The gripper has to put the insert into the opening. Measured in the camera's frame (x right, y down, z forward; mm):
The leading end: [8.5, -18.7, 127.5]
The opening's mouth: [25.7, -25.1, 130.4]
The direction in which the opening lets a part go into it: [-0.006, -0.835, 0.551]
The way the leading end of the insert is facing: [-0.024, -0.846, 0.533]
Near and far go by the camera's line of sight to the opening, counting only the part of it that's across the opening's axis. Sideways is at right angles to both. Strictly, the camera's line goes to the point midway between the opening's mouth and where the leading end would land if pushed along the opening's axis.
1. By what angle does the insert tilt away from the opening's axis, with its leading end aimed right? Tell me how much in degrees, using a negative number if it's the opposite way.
-1
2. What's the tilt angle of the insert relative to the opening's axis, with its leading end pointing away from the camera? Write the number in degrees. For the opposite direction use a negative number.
-1
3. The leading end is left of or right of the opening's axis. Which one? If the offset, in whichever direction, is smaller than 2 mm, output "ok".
left
